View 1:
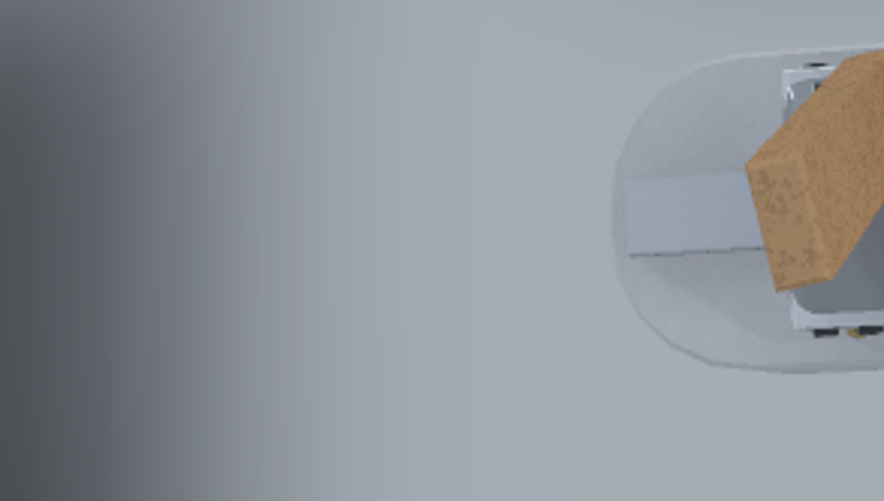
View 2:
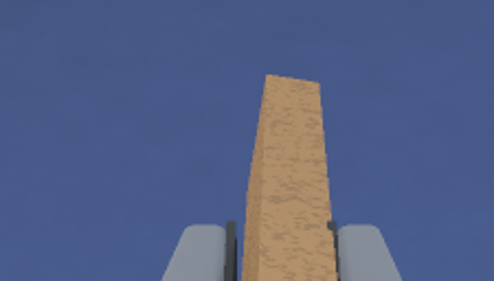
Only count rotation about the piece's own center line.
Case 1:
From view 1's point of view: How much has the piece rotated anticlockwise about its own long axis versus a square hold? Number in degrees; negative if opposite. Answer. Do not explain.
9

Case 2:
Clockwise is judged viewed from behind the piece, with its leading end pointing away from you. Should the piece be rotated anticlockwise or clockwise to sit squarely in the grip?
Anticlockwise

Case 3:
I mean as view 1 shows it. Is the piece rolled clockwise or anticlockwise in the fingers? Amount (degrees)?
9° anticlockwise

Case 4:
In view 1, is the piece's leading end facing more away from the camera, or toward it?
Toward
